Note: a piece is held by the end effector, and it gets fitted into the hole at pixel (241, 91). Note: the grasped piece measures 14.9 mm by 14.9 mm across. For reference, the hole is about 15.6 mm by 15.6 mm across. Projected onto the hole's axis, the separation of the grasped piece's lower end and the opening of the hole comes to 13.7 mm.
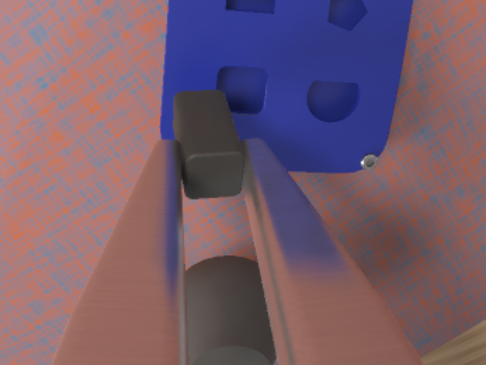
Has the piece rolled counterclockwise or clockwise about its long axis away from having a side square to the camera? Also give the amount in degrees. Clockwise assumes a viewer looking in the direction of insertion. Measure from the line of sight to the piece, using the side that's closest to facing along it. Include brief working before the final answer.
Across its tip, its midline runs from (174, 112) to (221, 109)
Square to the camera, that would run from (175, 116) to (221, 105)
So it's rolled about 14° clockwise
So: Clockwise, 14 degrees

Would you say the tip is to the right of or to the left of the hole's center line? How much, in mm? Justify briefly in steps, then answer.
Tip at (198, 110), hole at (241, 91)
Gap along the axis ≈ 13.7 mm
Pushed straight in, it lands at (197, 94)
Its miss has a component of 43.5 px left
Scale that way ≈ 3.16 px/mm
Offset = 43.5 / 3.16 = 13.8 mm
So: Left, 13.8 mm

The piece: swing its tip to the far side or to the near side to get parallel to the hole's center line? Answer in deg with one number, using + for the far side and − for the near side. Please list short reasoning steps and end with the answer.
Tip at (198, 110)
30 mm back along its center line: (214, 176)
If it were straight, that would be at (199, 157)
The difference has a component of 22.1 px to the far side
At about 3.53 px/mm, that's 22.1 / 3.53 = 6.3 mm
Its rear end leans asin(6.3 / 30) = 12° that way, so its tip points to the near side
So: 12

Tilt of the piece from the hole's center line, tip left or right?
Left

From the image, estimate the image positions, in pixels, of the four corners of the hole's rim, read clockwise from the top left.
(219, 66), (268, 69), (262, 115), (214, 112)

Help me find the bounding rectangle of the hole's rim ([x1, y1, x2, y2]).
[214, 66, 268, 115]

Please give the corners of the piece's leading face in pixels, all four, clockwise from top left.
(175, 92), (222, 89), (220, 128), (174, 131)
